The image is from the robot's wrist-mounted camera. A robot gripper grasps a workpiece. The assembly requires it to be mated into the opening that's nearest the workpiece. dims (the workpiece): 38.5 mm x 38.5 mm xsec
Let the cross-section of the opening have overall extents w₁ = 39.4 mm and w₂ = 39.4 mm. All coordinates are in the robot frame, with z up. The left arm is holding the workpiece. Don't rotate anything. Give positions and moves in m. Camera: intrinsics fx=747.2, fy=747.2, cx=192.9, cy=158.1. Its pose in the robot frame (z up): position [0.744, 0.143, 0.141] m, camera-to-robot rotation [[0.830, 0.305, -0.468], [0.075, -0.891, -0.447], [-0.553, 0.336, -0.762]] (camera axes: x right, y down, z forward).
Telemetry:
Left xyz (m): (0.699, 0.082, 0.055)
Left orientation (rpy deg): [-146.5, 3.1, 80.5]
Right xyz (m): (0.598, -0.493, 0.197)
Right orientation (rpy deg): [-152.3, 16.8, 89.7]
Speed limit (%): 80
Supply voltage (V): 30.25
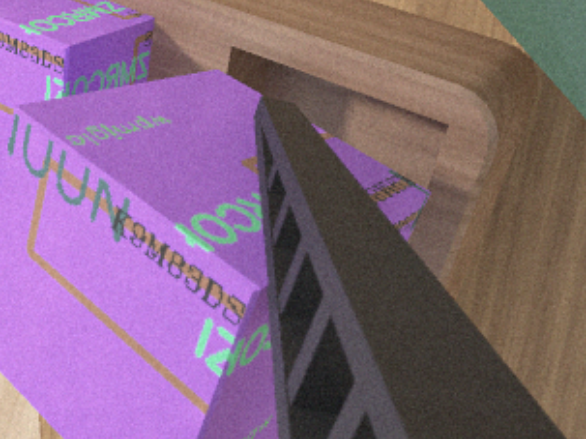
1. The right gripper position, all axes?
(0.598, -0.493, 0.197)

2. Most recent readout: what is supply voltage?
30.25 V

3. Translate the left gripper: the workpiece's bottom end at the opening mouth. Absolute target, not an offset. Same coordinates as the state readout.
(0.696, 0.082, 0.038)
